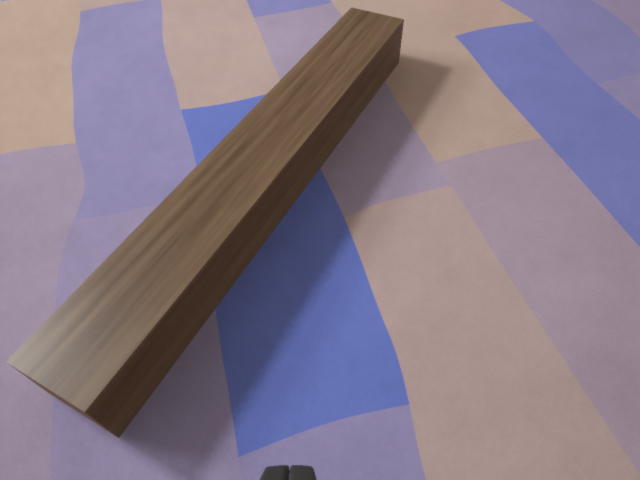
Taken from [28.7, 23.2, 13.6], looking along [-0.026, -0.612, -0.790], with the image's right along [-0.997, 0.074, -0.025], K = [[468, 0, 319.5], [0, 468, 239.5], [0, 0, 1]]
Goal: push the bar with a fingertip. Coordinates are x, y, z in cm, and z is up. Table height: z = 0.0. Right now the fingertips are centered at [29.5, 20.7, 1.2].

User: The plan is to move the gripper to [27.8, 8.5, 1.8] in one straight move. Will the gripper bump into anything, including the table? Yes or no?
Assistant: Yes
